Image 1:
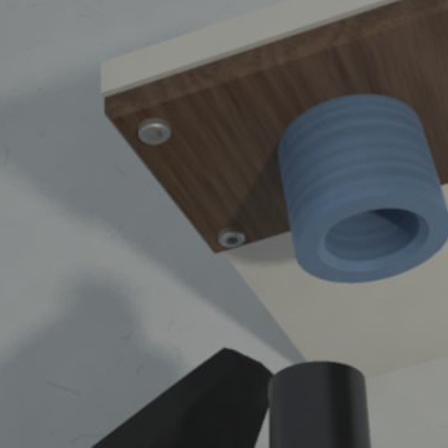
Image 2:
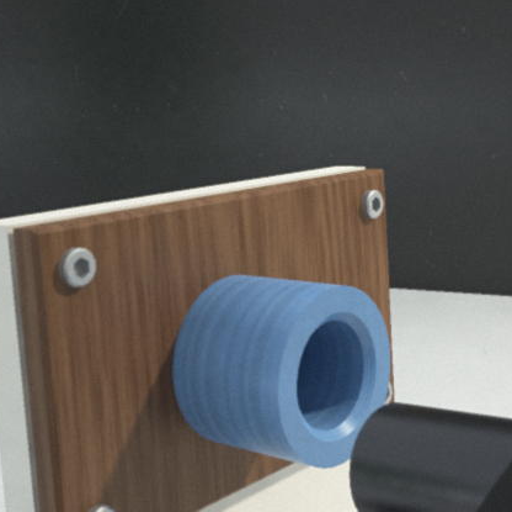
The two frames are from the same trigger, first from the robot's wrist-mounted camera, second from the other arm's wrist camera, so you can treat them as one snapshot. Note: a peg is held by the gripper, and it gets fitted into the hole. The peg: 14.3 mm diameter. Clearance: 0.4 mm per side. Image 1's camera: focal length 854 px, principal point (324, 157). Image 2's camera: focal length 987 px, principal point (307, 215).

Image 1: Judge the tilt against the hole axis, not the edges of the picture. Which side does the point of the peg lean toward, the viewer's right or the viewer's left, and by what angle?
The viewer's right, 6.4°
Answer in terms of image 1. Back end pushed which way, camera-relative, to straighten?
Away from the camera.
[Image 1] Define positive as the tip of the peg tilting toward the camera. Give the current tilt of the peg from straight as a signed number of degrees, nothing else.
-3.5
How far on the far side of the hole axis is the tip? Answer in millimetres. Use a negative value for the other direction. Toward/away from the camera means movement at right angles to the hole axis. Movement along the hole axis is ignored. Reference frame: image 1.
6
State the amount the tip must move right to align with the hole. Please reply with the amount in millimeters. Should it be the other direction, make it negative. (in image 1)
13
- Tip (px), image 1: (317, 384)
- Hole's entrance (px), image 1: (373, 241)
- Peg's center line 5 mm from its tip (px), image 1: (318, 416)
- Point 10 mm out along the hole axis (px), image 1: (387, 298)
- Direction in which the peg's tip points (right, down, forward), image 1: [-0.05, -0.76, 0.65]
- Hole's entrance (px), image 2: (338, 376)
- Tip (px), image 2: (392, 465)
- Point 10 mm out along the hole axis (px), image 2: (399, 387)
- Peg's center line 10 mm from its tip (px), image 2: (463, 480)
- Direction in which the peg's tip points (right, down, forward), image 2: [-0.69, 0.03, 0.72]
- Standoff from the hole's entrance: 18 mm
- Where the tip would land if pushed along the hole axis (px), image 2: (274, 437)
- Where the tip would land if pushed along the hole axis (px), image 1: (298, 278)
